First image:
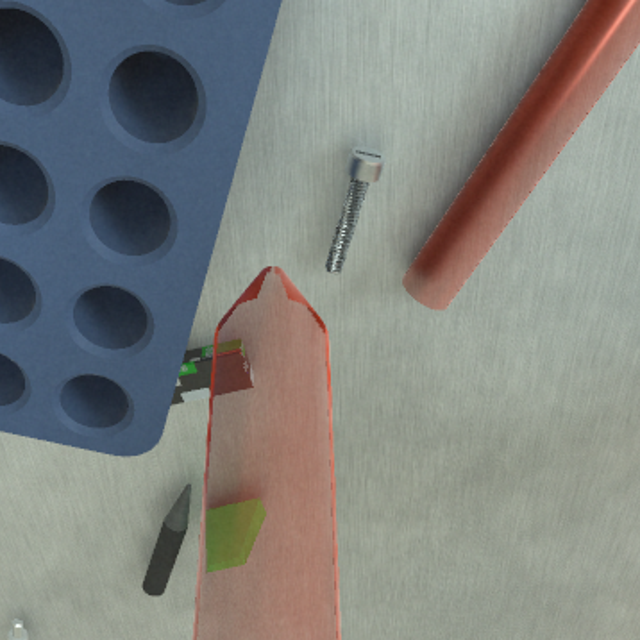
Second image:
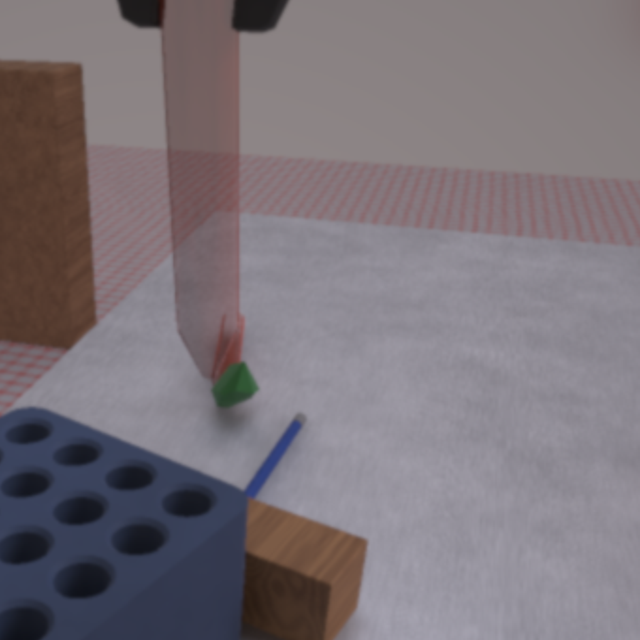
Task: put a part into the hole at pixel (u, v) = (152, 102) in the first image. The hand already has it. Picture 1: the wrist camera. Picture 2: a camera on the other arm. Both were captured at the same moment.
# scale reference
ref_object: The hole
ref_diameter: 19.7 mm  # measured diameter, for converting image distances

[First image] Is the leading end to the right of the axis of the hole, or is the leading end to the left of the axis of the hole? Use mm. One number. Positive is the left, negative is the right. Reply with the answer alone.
-26
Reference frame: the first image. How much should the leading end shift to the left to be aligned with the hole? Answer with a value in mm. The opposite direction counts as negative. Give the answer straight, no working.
26
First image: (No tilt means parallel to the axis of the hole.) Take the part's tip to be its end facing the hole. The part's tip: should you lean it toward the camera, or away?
away
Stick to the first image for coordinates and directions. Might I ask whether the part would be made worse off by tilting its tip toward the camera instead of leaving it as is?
Yes
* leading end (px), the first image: (272,277)
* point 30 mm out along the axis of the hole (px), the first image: (138,165)
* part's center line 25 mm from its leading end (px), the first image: (270,382)
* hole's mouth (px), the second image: (137,535)
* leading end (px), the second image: (208,375)
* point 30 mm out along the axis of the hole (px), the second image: (135,465)
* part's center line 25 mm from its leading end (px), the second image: (207,299)
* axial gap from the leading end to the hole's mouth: 69 mm
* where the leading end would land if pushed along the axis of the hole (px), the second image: (204,553)
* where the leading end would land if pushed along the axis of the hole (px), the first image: (272,106)
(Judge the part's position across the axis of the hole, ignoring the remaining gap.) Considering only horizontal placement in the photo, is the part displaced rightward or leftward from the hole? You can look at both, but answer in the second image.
It's displaced rightward.
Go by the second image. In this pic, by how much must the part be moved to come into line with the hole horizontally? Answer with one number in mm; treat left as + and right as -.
+24 mm
